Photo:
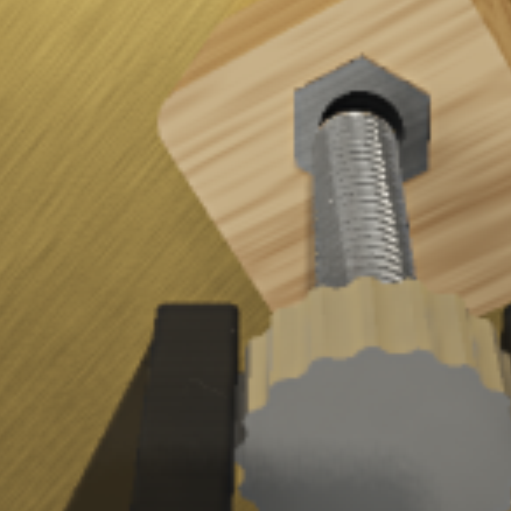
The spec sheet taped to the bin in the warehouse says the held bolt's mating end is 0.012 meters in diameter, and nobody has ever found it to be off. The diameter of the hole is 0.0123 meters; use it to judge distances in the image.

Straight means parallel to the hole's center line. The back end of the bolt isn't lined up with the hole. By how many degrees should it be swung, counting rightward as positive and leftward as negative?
-10°
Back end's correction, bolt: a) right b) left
b
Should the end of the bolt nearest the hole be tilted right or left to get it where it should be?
right
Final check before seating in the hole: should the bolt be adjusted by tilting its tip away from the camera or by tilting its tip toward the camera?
It should be adjusted by tilting its tip 7° away from the camera.
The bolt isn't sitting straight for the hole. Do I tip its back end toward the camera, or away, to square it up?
Toward
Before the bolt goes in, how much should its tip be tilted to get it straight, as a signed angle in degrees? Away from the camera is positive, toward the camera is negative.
+7°
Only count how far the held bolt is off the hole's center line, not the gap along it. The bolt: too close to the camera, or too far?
Too close
